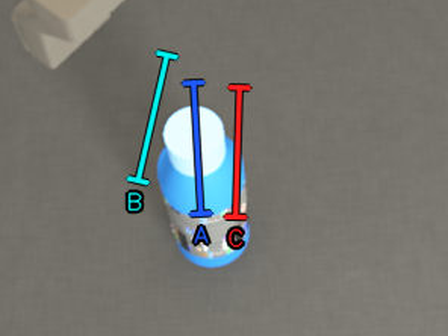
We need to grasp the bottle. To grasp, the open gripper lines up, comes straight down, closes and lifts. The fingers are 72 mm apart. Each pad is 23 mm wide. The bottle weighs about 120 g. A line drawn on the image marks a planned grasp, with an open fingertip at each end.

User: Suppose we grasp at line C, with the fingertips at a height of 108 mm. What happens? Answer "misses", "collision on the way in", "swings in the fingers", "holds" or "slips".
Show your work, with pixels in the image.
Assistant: Open fingertips: (235, 217) and (239, 87)
Way in: clear.
The fingers overlap it by 21 mm from their tips.
They meet a corner or a slope.
That's too steep for friction to hold.
Answer: slips
